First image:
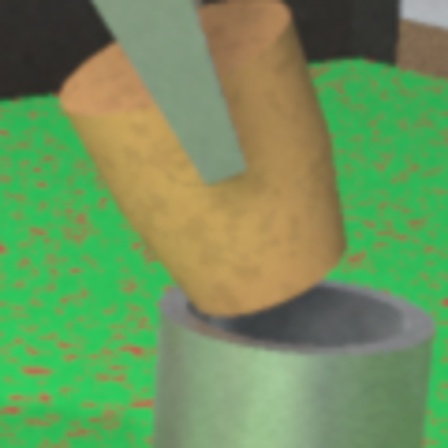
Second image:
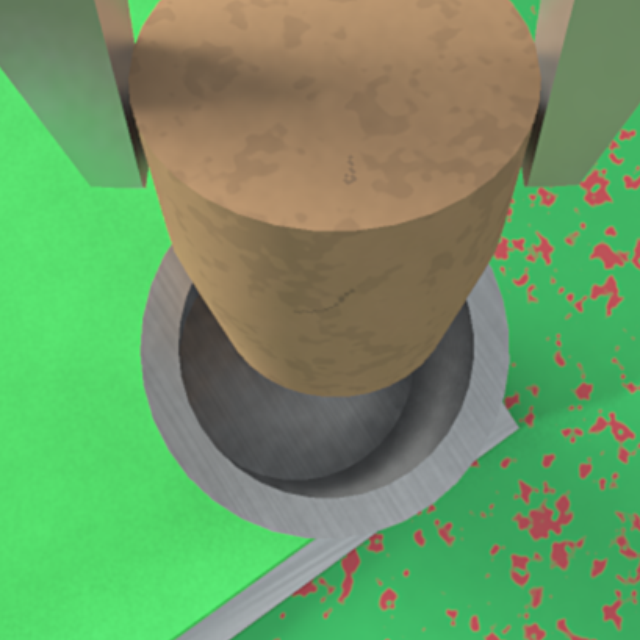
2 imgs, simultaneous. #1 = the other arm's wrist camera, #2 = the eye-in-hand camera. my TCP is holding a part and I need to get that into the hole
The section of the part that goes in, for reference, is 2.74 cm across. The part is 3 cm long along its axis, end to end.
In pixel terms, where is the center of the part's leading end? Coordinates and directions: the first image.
(269, 269)
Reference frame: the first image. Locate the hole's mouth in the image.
(298, 312)
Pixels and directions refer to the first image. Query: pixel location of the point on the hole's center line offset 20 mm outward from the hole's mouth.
(310, 157)
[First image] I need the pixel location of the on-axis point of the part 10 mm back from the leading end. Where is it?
(238, 200)
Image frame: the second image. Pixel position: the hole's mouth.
(328, 341)
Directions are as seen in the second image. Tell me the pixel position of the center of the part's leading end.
(335, 291)
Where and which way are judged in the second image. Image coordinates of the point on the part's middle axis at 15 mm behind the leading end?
(335, 190)
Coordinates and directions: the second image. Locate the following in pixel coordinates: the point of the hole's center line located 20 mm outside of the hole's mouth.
(360, 325)
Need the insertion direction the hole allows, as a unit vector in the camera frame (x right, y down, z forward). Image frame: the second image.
[-0.14, 0.26, 0.96]
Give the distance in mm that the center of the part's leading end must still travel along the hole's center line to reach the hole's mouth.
5.4 mm
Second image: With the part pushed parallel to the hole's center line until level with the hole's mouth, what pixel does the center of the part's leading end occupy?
(328, 297)
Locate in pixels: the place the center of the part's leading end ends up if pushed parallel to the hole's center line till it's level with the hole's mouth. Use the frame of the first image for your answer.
(266, 311)
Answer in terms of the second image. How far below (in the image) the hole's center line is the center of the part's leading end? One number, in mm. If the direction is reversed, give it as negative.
-4.1
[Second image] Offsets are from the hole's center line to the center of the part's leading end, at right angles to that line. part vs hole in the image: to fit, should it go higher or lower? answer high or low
low
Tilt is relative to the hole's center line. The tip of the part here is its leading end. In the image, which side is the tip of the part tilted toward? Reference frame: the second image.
Right
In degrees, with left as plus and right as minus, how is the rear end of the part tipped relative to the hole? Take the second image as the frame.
+7°
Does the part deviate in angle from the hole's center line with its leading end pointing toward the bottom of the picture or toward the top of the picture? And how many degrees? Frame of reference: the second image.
27 deg down
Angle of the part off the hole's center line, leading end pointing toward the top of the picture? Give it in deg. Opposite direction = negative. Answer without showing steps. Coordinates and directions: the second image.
-27
